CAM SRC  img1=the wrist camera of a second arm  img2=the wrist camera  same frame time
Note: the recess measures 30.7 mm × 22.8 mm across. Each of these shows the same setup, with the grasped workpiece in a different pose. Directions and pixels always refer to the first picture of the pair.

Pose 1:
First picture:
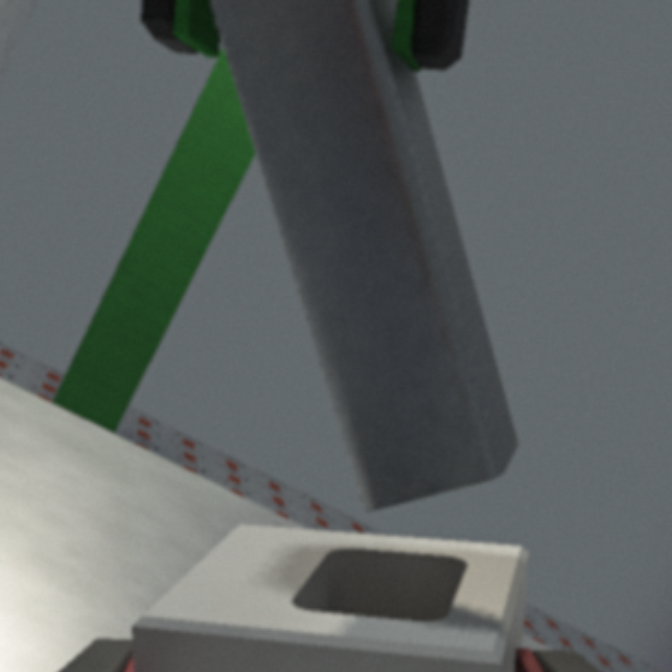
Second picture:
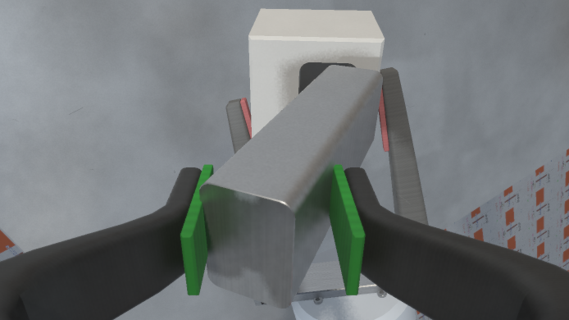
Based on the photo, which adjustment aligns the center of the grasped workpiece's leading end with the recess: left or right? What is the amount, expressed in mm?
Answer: 8.6 mm left
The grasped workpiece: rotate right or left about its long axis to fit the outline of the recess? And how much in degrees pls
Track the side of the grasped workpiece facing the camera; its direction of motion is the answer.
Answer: 0°
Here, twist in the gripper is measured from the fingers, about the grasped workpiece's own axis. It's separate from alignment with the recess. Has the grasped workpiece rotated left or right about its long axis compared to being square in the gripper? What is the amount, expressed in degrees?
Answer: 1° left
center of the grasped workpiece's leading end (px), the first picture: (444, 476)
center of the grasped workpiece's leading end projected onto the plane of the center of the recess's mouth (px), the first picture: (440, 576)
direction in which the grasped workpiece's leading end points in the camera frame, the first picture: [0.30, 0.94, 0.18]
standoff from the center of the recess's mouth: 15.7 mm

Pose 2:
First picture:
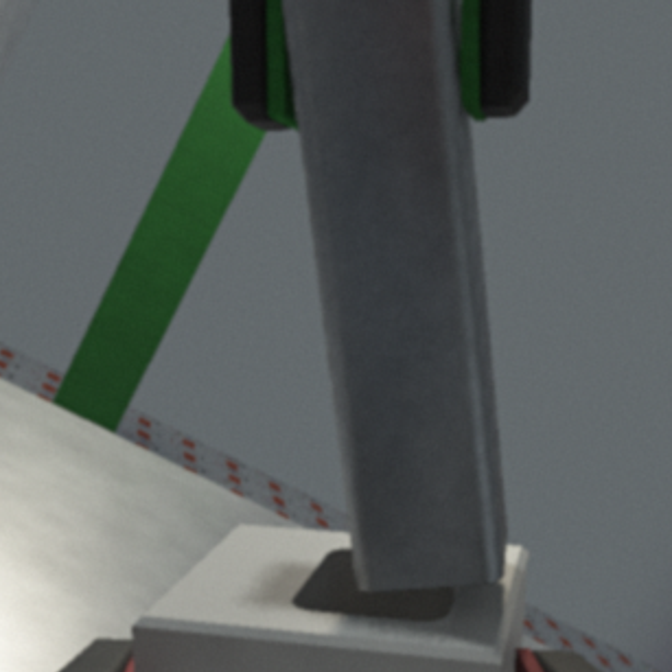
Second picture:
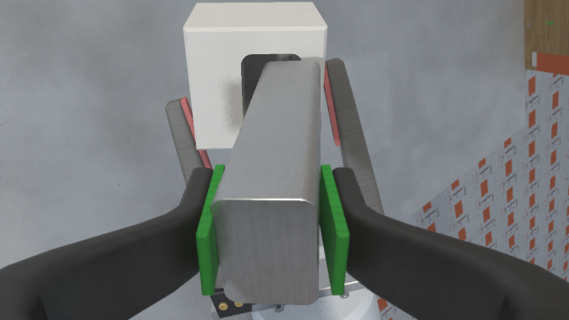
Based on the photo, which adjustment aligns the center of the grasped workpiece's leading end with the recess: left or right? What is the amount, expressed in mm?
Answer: 7.6 mm left
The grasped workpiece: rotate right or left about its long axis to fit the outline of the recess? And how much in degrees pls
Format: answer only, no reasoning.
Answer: 4° left
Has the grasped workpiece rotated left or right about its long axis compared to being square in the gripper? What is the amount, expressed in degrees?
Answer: 4° right
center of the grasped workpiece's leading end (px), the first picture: (435, 559)
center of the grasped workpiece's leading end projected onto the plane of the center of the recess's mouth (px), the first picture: (434, 586)
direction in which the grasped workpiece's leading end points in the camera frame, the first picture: [0.14, 0.95, 0.27]
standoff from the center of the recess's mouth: 4.3 mm

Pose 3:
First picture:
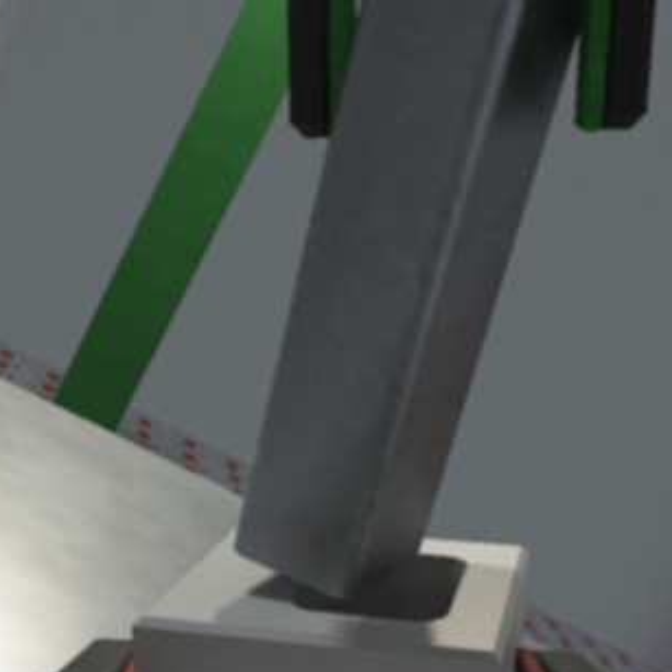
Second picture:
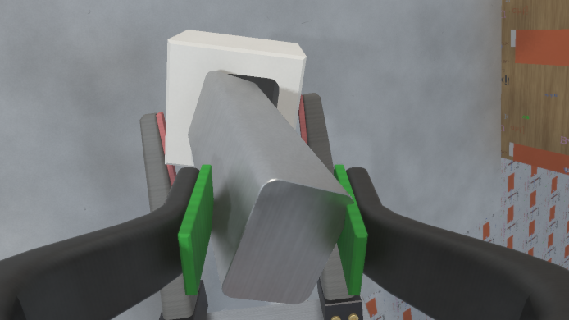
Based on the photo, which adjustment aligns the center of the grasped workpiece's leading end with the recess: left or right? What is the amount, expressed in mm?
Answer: 8.4 mm right
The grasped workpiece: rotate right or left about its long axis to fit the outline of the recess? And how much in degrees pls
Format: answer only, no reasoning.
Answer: 14° right
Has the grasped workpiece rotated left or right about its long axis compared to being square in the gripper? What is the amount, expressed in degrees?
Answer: 21° left
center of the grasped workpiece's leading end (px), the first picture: (328, 551)
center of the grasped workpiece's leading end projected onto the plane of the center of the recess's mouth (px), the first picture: (328, 574)
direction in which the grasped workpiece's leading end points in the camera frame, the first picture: [-0.22, 0.89, 0.41]
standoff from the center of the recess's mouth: 3.6 mm
